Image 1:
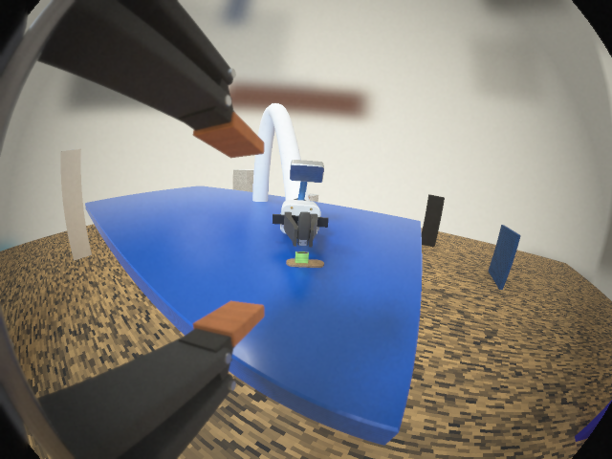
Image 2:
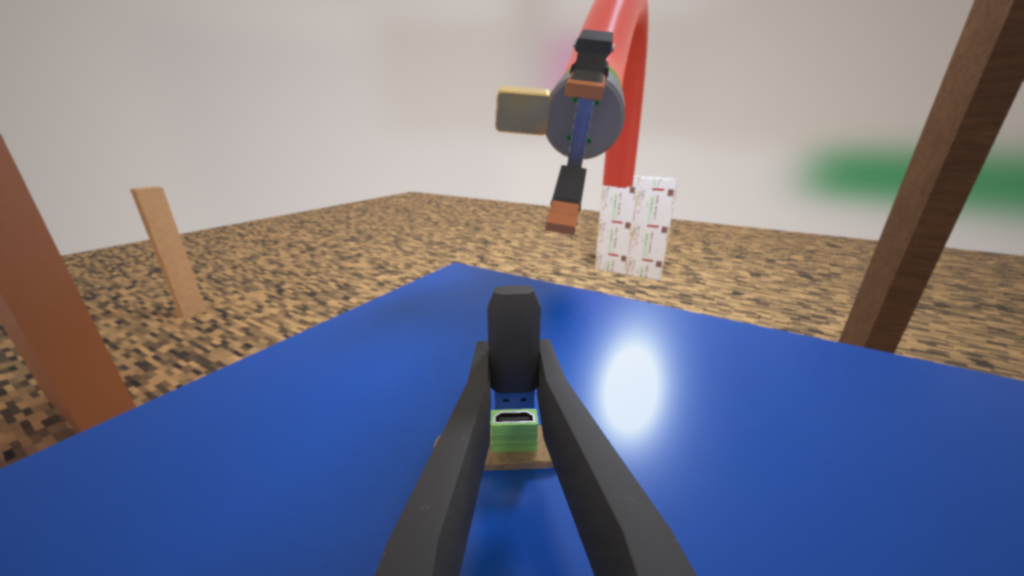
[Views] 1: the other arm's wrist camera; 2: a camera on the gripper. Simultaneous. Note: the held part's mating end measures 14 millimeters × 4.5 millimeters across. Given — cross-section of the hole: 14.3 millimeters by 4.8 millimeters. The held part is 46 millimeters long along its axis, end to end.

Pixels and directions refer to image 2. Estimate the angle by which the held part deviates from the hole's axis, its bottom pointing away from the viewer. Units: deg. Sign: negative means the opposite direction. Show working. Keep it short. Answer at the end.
If it were straight, the held part would be seen about 50° from end-on
It's seen about 49° from end-on
Its top leans 50 - 49 = 1° toward the viewer, so its bottom points away from the viewer
Answer: 1
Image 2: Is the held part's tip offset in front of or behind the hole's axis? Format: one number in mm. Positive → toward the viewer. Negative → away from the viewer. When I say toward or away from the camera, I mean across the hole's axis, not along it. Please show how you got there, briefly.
Image 2: bottom at [514, 405], hole at [514, 416]
Image 1: bottom at [302, 245], hole at [302, 252]
Let g be the gap along the axis, d the offset away from image 2's camera, and s the offset to the right in image 2
s ≈ 0.1 mm
In image 2 it looks 4.0 mm out along the axis: 0.74 g + 0.67 d = 4.0
In image 1 it looks 10.3 mm out along the axis: 0.92 g - 0.38 d - 0.01 s = 10.3
Solving: g = 9.4 mm, d = -4.4 mm
Answer: 4.4
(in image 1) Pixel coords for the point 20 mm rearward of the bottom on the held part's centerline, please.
[303, 231]
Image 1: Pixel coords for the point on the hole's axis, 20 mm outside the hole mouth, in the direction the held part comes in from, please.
[303, 238]
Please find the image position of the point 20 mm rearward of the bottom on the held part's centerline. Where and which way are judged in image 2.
[514, 358]
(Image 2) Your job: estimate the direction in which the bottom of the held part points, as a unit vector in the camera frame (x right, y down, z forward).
[0.01, 0.91, 0.41]
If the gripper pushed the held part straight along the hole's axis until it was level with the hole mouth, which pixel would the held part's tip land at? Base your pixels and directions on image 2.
[514, 425]
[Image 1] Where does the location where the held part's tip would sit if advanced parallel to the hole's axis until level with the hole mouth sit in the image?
[302, 251]
